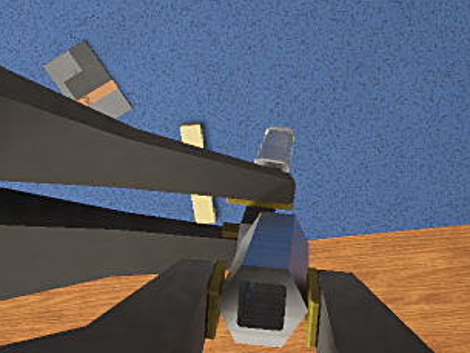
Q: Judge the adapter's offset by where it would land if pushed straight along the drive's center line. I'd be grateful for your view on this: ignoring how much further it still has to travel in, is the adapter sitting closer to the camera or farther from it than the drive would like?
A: closer

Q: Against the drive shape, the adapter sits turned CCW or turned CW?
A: CCW

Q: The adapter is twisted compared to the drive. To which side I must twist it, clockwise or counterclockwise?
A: Clockwise

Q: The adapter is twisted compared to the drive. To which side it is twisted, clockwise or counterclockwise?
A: Counterclockwise

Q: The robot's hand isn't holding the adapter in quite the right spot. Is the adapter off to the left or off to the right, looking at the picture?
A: It's off to the right.

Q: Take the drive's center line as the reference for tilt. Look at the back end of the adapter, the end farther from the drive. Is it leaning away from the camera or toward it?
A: Toward it

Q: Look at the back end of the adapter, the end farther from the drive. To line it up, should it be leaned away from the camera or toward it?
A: Away
